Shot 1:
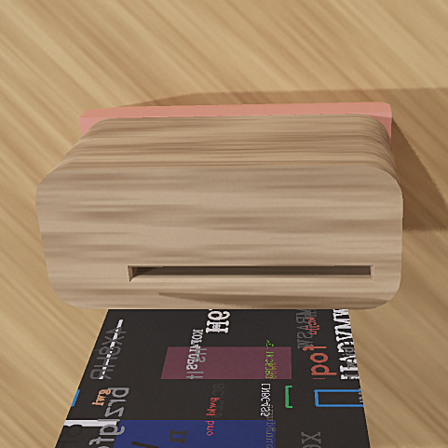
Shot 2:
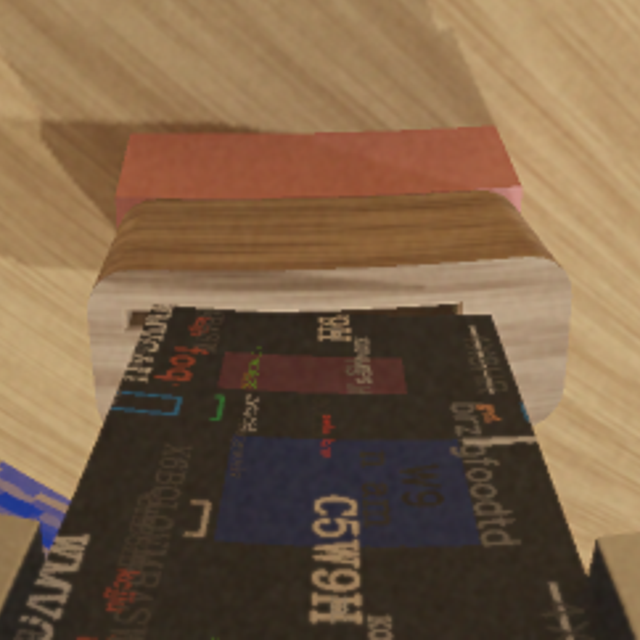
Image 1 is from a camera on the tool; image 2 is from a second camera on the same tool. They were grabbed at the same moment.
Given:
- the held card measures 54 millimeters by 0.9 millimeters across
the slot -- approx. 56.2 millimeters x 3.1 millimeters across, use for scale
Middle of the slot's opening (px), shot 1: [250, 273]
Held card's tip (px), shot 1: [228, 310]
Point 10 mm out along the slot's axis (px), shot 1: [245, 296]
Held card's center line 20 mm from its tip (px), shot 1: [222, 365]
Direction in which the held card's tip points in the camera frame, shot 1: [0.00, -0.37, 0.93]
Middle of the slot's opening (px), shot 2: [293, 321]
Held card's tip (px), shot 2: [322, 315]
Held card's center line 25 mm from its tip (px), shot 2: [320, 396]
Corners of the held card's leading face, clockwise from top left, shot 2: [161, 304], [482, 314], [482, 318], [162, 308]
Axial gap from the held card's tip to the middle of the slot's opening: 8 mm
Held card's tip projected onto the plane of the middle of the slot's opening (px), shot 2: [319, 295]
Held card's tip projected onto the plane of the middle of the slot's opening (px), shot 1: [232, 291]

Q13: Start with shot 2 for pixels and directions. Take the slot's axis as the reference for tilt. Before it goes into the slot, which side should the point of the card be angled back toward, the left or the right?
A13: It should be angled back toward the left.

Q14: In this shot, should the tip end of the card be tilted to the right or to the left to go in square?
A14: It should be tilted to the left.

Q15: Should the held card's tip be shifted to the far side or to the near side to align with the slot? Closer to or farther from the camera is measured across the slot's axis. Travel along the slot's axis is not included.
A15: Far side

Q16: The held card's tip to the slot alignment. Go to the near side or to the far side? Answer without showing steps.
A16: Far side

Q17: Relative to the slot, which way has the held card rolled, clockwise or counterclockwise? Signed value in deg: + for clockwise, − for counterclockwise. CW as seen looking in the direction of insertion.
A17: 2

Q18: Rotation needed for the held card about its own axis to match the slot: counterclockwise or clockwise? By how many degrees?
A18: 2 degrees counterclockwise
